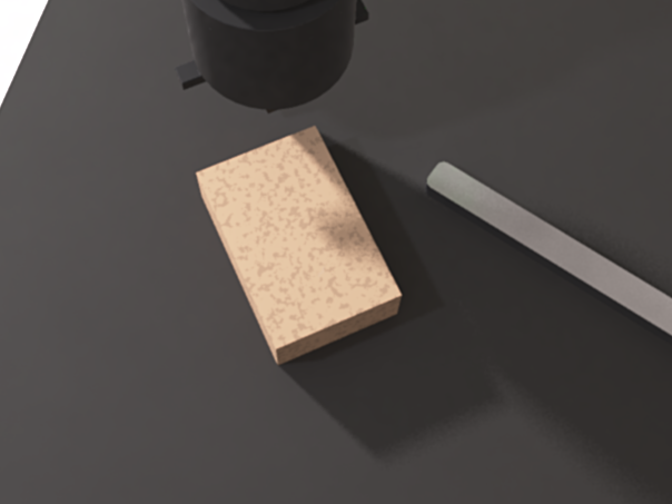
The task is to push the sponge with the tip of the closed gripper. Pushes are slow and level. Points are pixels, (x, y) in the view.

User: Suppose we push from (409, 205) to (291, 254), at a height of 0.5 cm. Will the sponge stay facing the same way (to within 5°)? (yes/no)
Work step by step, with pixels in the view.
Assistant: In the view, it goes mostly left.
The center of mass is at (296, 243). Projected to the push's height, it's at (297, 250).
The push's line passes through the center of mass.
Pushing left, through the center of mass, slides it with almost no turn.
Answer: yes
